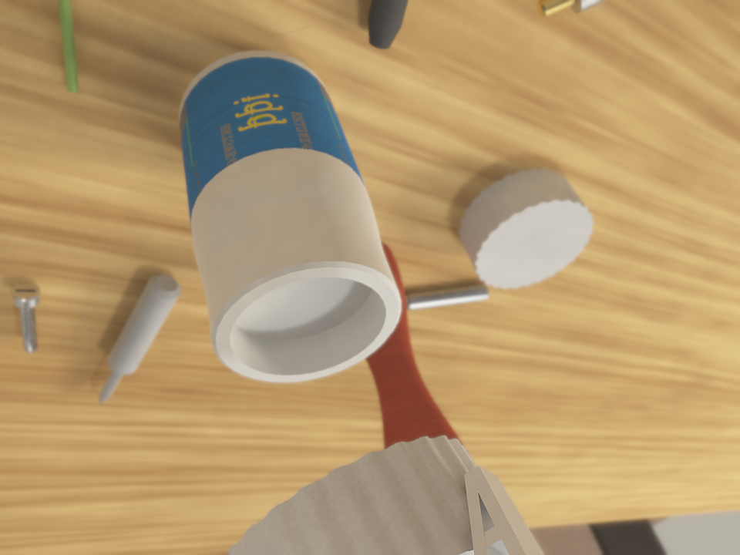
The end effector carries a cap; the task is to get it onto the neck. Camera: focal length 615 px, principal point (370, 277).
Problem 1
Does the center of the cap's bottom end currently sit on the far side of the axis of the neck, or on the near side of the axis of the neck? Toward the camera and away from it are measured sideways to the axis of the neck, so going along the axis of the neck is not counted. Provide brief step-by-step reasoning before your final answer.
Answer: Leading end at (349, 518), neck at (310, 330)
Gap along the axis ≈ 45.4 mm
Pushed straight on, it lands at (304, 333)
Its miss has a component of 1.6 px to the far side
Scale that way ≈ 2.41 px/mm
Offset = 1.6 / 2.41 = 0.7 mm
Final answer: far side
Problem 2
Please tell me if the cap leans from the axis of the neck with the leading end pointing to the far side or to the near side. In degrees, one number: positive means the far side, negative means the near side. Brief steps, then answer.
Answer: If it were straight, the cap would be seen about 71° from end-on
It's seen about 73° from end-on
Its tail end leans 73 - 71 = 2° to the far side, so its leading end points to the near side
Final answer: -2
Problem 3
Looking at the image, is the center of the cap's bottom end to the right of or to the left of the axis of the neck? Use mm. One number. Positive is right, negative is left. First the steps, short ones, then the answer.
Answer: Leading end at (349, 518), neck at (310, 330)
Gap along the axis ≈ 45.4 mm
Pushed straight on, it lands at (304, 333)
Its miss has a component of 6.5 px left
Scale that way ≈ 4.18 px/mm
Offset = 6.5 / 4.18 = 1.6 mm
Final answer: -1.6
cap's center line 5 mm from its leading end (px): (360, 542)
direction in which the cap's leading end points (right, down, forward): [-0.46, -0.68, 0.57]
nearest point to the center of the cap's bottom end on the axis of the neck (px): (356, 515)
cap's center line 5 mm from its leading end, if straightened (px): (355, 544)
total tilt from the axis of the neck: 12°
